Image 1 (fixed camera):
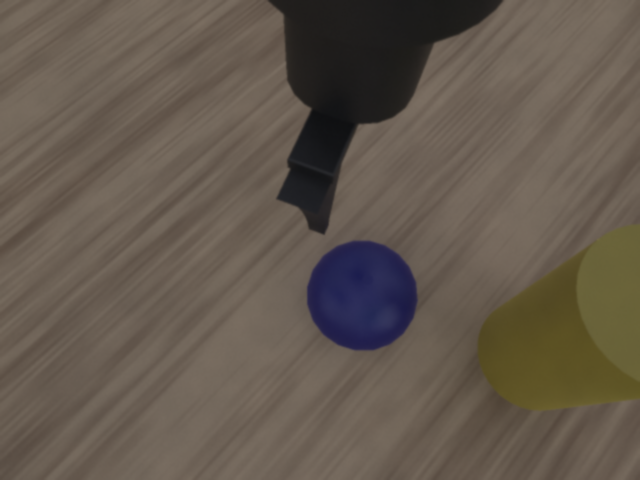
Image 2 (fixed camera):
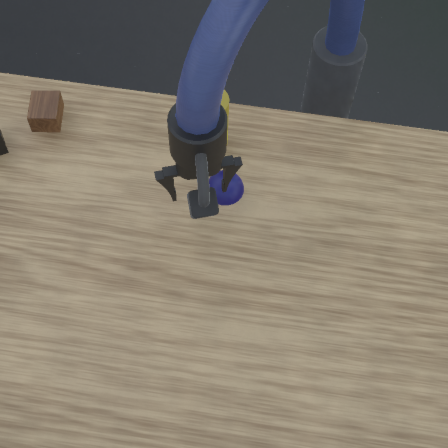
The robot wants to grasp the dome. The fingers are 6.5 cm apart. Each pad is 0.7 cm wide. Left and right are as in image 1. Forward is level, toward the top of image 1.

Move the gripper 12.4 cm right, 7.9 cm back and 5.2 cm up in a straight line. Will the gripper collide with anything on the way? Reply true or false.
true
